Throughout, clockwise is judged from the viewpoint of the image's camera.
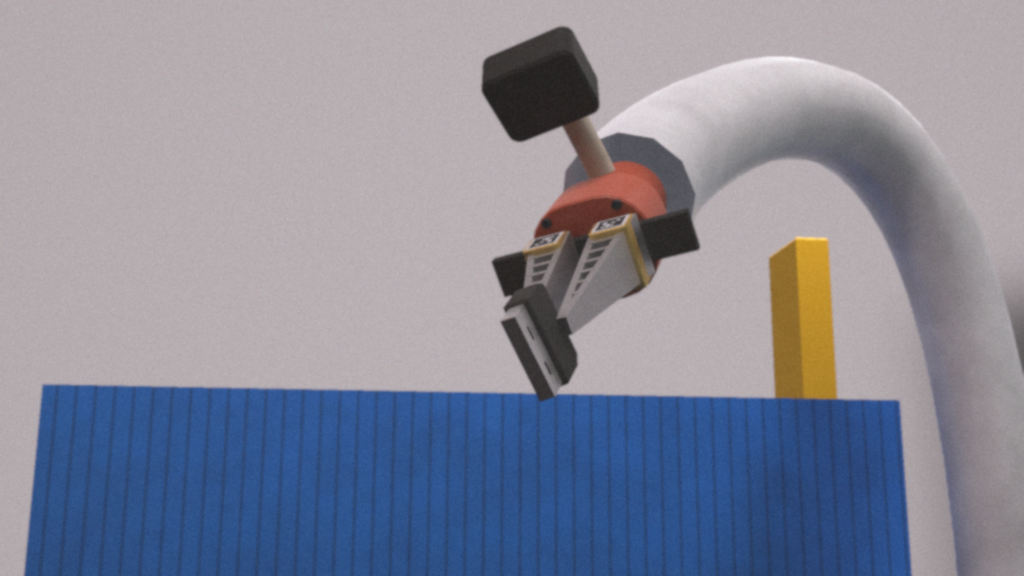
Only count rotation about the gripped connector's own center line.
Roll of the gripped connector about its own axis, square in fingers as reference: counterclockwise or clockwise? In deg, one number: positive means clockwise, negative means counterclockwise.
-6.3
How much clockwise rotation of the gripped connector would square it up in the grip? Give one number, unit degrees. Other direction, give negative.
6.3
